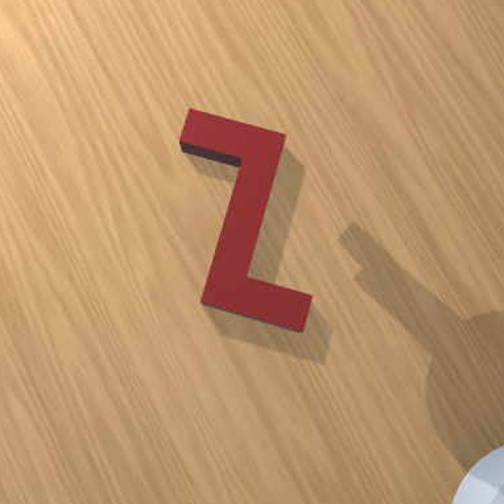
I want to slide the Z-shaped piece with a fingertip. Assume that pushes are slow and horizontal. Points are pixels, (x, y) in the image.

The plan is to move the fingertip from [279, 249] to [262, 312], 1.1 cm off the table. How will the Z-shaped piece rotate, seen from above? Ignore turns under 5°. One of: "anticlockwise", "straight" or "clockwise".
clockwise

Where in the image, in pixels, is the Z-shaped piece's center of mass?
[244, 219]
